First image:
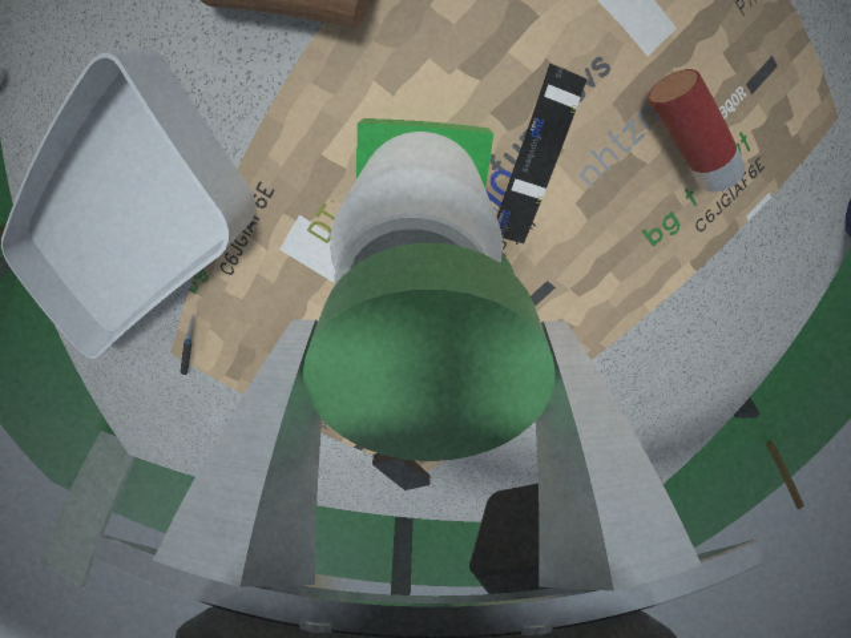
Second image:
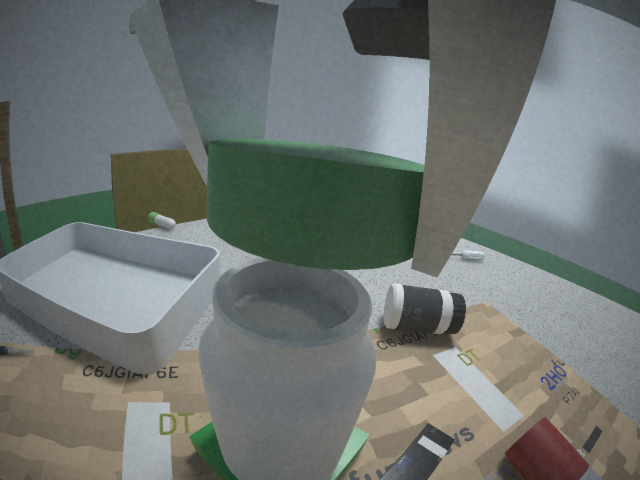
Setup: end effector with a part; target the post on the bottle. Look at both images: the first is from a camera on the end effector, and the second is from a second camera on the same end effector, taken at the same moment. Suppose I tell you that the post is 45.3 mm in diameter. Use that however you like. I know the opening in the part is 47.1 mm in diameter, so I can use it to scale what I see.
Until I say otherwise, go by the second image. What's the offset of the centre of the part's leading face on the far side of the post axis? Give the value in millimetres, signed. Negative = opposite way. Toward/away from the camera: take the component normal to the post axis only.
-3

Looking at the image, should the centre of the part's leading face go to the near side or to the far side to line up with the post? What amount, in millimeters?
3 mm to the far side
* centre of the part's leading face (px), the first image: x=429, y=341
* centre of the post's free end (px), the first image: x=412, y=289
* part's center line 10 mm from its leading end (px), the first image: x=429, y=371
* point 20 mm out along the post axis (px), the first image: x=409, y=335
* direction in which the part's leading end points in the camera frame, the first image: [0.01, -0.61, 0.79]
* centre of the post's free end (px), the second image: x=293, y=289
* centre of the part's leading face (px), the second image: x=316, y=219
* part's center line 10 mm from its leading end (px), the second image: x=321, y=179
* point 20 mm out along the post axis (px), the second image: x=300, y=221
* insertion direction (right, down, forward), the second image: [-0.12, 0.92, 0.36]
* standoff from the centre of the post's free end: 22 mm
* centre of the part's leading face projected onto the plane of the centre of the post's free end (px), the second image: x=306, y=296
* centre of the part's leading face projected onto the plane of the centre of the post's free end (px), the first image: x=429, y=289
